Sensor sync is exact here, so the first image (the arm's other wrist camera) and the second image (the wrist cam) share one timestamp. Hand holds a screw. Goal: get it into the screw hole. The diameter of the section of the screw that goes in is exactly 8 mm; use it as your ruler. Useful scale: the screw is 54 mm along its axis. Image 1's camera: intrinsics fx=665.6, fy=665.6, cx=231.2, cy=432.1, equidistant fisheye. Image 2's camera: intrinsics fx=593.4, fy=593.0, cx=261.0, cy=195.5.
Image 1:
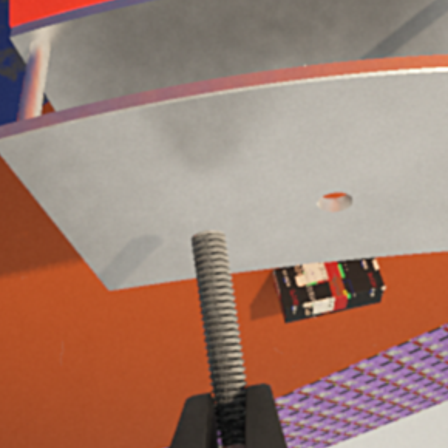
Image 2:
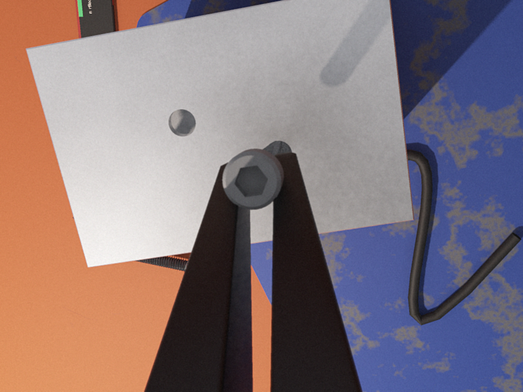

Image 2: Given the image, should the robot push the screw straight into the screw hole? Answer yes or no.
No. Swing the screw's back end 5° right and 7° down in the image, pivoting on its leading end. Move the screw 31 mm left and 7 mm up in the image. Then guide it straight in.
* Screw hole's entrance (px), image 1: (335, 202)
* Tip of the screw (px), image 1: (208, 236)
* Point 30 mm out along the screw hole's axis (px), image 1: (350, 313)
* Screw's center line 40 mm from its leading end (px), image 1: (232, 412)
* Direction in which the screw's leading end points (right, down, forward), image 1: [-0.14, -0.98, 0.12]
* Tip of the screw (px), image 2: (279, 153)
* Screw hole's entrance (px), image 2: (182, 122)
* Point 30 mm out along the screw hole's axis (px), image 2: (161, 143)
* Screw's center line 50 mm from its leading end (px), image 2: (254, 178)
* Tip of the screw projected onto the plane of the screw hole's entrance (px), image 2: (280, 144)
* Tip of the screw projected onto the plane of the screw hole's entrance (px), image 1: (206, 190)
